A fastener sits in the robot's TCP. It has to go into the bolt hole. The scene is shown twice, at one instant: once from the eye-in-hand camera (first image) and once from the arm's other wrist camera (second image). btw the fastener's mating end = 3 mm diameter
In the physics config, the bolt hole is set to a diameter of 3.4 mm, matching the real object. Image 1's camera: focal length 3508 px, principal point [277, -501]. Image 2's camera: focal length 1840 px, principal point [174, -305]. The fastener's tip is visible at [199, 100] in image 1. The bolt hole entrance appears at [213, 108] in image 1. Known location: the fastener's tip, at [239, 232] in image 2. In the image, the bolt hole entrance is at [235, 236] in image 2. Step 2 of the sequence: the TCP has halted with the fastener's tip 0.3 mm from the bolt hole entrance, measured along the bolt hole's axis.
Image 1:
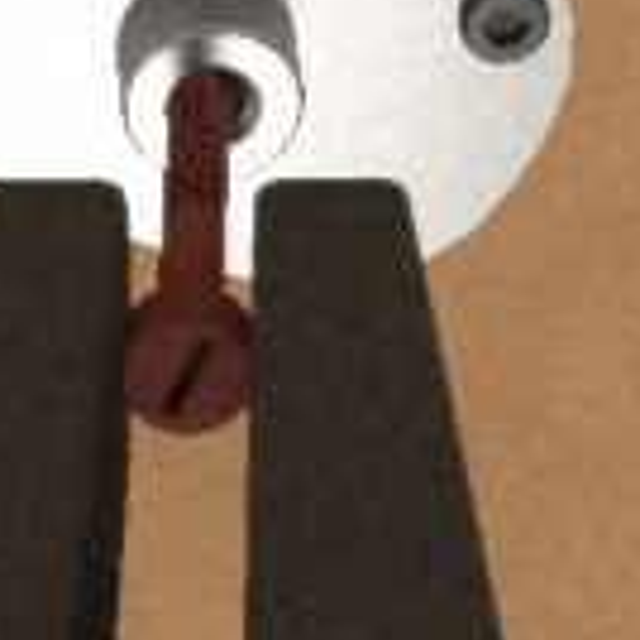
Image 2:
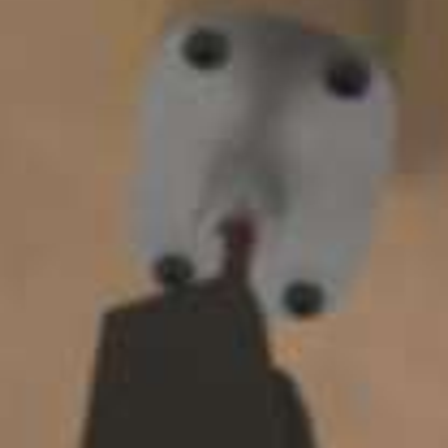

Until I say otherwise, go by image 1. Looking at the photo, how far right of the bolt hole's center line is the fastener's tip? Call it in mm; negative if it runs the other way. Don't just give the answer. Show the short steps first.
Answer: Leading end at [199, 100], bolt hole at [213, 108]
Gap along the axis ≈ 0.3 mm
Pushed straight in, it lands at [199, 96]
Its miss has a component of 12.6 px left
Scale that way ≈ 21.31 px/mm
Offset = 12.6 / 21.31 = 0.6 mm
=> -0.6
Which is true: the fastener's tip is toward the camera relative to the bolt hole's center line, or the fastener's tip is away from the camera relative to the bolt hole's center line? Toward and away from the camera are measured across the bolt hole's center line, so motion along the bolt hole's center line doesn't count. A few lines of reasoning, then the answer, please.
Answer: Image 1: leading end at [199, 100], bolt hole at [213, 108]
Image 2: leading end at [239, 232], bolt hole at [235, 236]
Let g be the gap along the axis, d the offset away from image 1's camera, and s the offset to the right in image 1
s ≈ -0.6 mm
In image 1 it looks -0.4 mm out along the axis: 0.56 g + 0.83 d = -0.4
In image 2 it looks 0.3 mm across the axis (right is positive): -0.82 d + 0.58 s = 0.3
Solving: g = 0.5 mm, d = -0.8 mm
=> Toward
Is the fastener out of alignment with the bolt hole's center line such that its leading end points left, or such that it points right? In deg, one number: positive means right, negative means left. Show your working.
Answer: Leading end at [199, 100]
20 mm back along its center line: [189, 329]
If it were straight, that would be at [234, 373]
The difference has a component of 38.7 px left
At about 24.11 px/mm, that's 38.7 / 24.11 = 1.6 mm
Its rear end leans asin(1.6 / 20) = 5° that way, so its leading end points right
=> 5
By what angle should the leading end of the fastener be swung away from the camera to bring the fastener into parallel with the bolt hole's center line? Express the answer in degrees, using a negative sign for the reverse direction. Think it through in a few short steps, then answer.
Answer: Leading end at [199, 100]
20 mm back along its center line: [189, 329]
If it were straight, that would be at [234, 373]
The difference has a component of 46.1 px toward the camera
At about 19.64 px/mm, that's 46.1 / 19.64 = 2.3 mm
Its rear end leans asin(2.3 / 20) = 7° that way, so its leading end points away from the camera
=> -7
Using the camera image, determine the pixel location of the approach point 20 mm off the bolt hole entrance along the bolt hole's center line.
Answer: [249, 380]
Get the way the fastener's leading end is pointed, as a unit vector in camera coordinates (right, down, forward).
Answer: [0.00, -0.31, 0.95]
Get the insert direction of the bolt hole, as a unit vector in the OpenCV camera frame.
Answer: [-0.09, -0.41, 0.91]
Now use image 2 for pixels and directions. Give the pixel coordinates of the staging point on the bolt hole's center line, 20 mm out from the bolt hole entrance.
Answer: [202, 407]
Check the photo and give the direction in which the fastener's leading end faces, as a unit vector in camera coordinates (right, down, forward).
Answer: [0.11, -0.40, 0.91]
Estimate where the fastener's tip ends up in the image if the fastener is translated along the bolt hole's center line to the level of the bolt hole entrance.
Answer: [239, 230]
